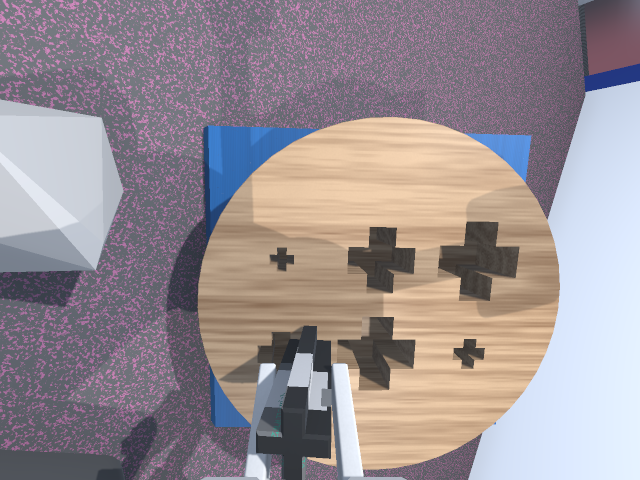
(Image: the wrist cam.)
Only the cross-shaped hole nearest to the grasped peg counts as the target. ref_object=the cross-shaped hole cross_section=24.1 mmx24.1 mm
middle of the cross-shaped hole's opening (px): [280, 354]
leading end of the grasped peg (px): [310, 345]
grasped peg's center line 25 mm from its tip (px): [306, 369]
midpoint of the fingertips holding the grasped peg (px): [303, 372]
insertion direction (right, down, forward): [-0.04, -0.14, 0.99]
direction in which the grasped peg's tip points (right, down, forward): [0.09, -0.06, 0.99]
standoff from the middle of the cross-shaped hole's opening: 2 mm
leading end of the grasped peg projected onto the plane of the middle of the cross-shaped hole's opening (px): [310, 344]
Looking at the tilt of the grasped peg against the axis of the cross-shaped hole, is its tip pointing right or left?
right
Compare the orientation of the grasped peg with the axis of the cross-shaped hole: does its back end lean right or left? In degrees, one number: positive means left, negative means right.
+7.4
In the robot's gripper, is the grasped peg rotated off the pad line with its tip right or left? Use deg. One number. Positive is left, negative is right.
-5.3
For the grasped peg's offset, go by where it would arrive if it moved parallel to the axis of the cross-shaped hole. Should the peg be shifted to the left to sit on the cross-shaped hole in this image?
Yes
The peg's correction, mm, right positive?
-15 mm
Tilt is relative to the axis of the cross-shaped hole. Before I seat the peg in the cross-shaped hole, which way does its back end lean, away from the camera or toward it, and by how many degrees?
Toward the camera, by 4.5 degrees.
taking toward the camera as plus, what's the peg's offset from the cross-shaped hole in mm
+5 mm
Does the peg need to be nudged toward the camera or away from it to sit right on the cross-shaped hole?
Away from it
